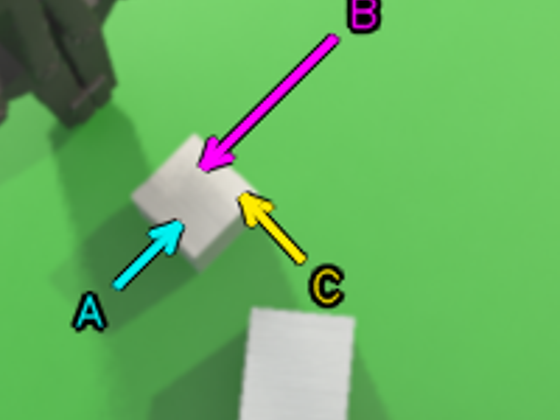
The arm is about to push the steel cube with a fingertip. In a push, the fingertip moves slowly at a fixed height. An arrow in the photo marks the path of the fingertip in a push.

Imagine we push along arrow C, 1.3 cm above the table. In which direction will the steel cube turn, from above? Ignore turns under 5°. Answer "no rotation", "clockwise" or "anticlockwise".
anticlockwise
